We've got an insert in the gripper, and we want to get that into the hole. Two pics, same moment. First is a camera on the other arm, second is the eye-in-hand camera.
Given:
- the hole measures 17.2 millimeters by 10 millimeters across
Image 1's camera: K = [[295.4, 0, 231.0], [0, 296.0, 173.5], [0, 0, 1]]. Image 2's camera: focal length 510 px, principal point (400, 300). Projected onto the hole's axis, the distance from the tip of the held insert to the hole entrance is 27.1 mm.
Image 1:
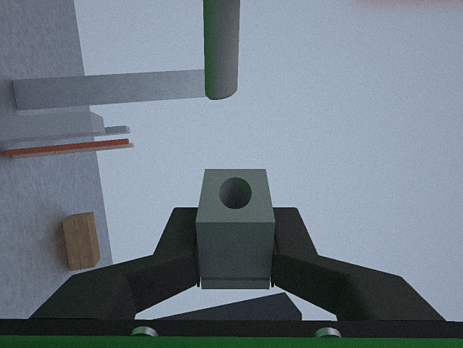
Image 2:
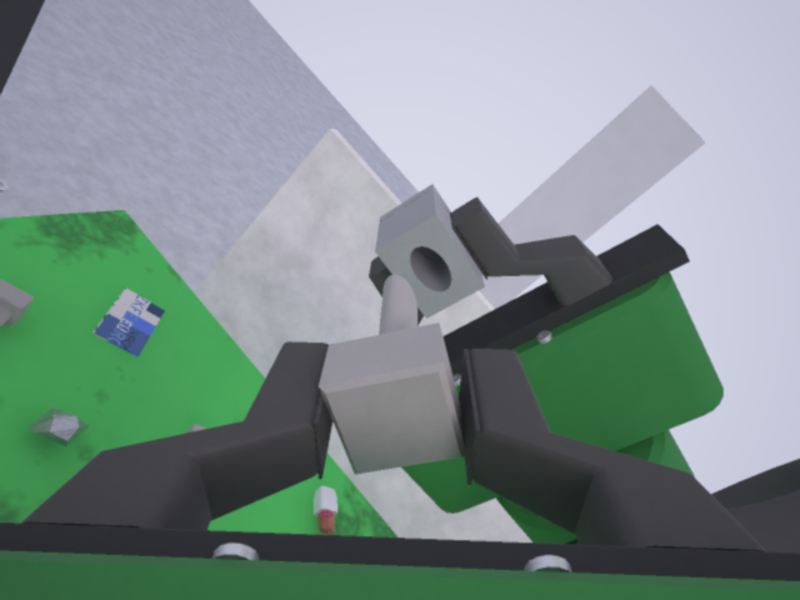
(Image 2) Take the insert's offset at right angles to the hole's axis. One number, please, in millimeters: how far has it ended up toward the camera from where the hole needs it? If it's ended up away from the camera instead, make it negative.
+6.1 mm

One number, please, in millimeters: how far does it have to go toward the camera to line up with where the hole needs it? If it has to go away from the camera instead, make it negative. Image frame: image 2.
-6.1 mm

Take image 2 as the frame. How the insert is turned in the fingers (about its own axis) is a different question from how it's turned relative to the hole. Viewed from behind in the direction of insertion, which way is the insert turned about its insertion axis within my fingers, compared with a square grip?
Anticlockwise

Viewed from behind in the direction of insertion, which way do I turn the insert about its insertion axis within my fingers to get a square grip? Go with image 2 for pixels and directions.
Clockwise

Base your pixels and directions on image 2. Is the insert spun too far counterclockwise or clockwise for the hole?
Clockwise

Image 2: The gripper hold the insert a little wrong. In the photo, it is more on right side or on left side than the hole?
Left side

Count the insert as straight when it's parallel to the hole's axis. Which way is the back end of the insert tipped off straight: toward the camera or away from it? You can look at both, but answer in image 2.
The back end is tipped toward the camera.

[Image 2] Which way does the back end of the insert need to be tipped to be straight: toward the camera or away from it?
The back end needs to be tipped away from the camera.
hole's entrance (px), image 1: (235, 191)
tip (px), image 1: (221, 94)
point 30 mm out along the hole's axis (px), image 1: (235, 93)
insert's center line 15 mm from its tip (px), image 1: (222, 37)
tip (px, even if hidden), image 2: (400, 299)
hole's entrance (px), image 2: (431, 269)
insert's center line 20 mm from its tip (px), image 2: (398, 344)
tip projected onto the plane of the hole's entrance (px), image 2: (402, 251)
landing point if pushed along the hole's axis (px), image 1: (223, 175)

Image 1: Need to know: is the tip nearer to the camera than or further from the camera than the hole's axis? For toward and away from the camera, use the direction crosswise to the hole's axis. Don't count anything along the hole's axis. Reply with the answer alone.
further

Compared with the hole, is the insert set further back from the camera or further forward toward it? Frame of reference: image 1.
Further back

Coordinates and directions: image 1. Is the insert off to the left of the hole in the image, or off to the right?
It's off to the left.

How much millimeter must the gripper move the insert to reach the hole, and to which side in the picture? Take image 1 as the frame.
3.7 mm to the right
